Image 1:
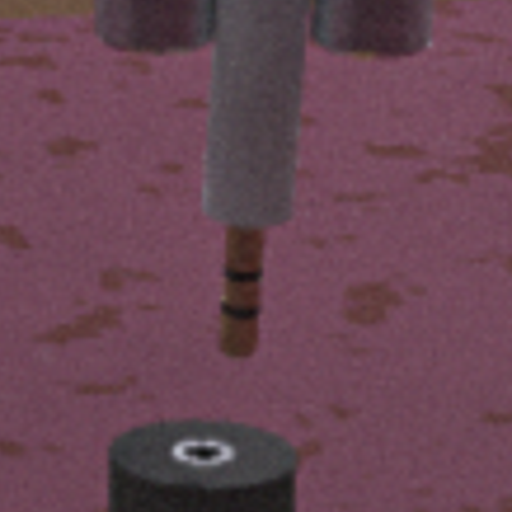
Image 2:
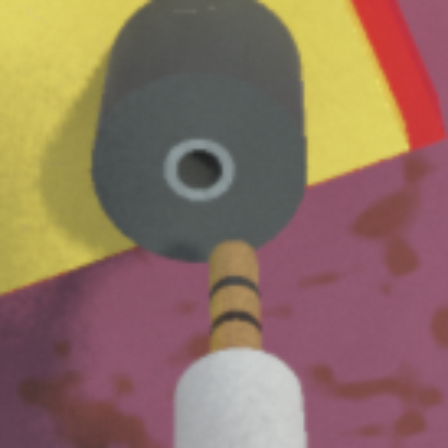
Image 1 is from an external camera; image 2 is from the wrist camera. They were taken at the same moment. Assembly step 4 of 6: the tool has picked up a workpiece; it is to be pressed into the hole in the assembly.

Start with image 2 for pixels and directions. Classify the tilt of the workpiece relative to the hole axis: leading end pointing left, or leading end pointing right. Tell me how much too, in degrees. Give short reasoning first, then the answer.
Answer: Leading end at (233, 256)
10 mm back along its center line: (236, 355)
If it were straight, that would be at (231, 347)
The difference has a component of 5.9 px right
At about 14.87 px/mm, that's 5.9 / 14.87 = 0.4 mm
Its tail end leans asin(0.4 / 10) = 2° that way, so its leading end points left
So: 2 deg left

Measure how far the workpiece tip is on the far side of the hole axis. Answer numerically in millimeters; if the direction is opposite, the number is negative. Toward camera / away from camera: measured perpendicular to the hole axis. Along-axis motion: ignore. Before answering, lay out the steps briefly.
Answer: Image 2: leading end at (233, 256), hole at (199, 169)
Image 1: leading end at (237, 353), hole at (202, 452)
Let g be the gap along the axis, d the offset away from image 2's camera, and s the offset to the right in image 2
s ≈ 2.8 mm
In image 2 it looks 5.9 mm out along the axis: 0.54 g + 0.84 d - 0.02 s = 5.9
In image 1 it looks 9.0 mm out along the axis: 0.93 g - 0.36 d = 9.0
Solving: g = 9.9 mm, d = 0.7 mm
So: 0.7

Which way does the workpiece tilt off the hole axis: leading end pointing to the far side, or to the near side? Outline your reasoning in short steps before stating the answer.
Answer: If it were straight, the workpiece would be seen about 36° from end-on
It's seen about 39° from end-on
Its tail end leans 39 - 36 = 3° to the far side, so its leading end points to the near side
So: Near side

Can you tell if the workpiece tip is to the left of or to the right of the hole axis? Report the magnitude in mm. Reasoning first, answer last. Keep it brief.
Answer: Leading end at (233, 256), hole at (199, 169)
Gap along the axis ≈ 9.9 mm
Pushed straight in, it lands at (234, 178)
Its miss has a component of 35.9 px right
Scale that way ≈ 12.62 px/mm
Offset = 35.9 / 12.62 = 2.8 mm
So: 2.8 mm right

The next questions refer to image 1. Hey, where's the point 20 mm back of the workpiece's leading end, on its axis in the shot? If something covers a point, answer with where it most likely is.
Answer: (252, 148)

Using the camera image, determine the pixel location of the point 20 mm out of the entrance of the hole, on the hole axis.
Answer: (208, 245)

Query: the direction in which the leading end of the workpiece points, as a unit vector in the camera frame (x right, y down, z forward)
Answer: [-0.04, 0.95, 0.31]

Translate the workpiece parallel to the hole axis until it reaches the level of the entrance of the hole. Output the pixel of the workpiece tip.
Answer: (234, 456)
